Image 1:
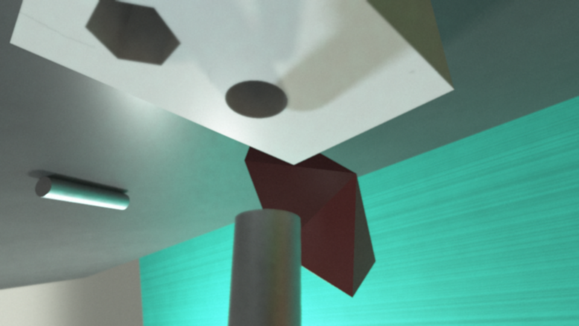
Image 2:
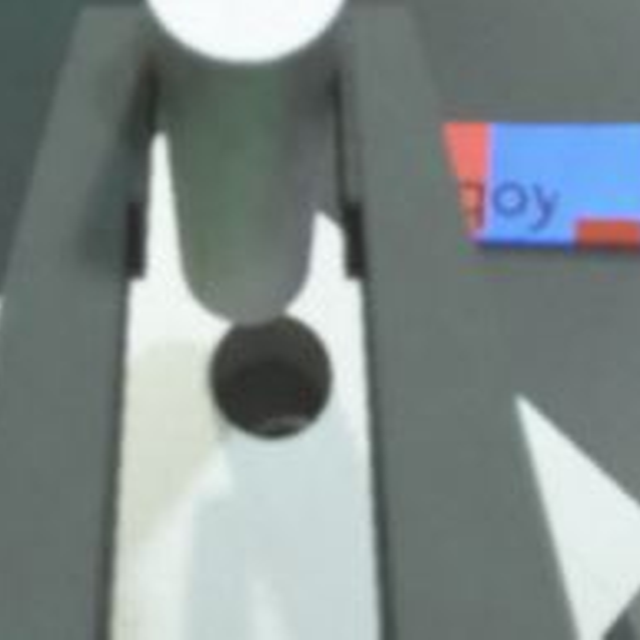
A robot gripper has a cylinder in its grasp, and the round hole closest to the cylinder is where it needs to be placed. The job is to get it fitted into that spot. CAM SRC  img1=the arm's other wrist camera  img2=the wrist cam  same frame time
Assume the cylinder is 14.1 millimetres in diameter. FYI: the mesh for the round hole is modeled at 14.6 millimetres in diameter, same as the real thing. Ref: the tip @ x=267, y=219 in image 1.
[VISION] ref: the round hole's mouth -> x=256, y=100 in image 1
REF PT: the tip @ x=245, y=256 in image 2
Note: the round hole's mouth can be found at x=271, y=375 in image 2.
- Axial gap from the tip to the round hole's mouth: 26.5 mm
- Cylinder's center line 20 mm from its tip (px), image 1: x=264, y=321
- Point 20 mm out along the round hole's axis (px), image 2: x=273, y=337
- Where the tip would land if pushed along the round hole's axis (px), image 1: x=270, y=117
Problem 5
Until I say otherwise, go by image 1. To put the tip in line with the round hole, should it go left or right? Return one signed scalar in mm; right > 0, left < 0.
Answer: -3.6
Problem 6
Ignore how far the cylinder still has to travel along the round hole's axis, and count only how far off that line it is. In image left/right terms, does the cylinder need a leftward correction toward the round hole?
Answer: Yes
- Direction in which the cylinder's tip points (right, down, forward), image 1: [0.00, -0.89, 0.45]
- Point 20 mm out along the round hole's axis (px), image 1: x=252, y=179
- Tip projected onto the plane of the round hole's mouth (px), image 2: x=245, y=314
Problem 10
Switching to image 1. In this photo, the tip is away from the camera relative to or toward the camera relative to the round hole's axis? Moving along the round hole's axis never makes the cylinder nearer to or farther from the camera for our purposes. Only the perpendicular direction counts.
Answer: Away
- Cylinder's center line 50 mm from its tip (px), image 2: x=245, y=102
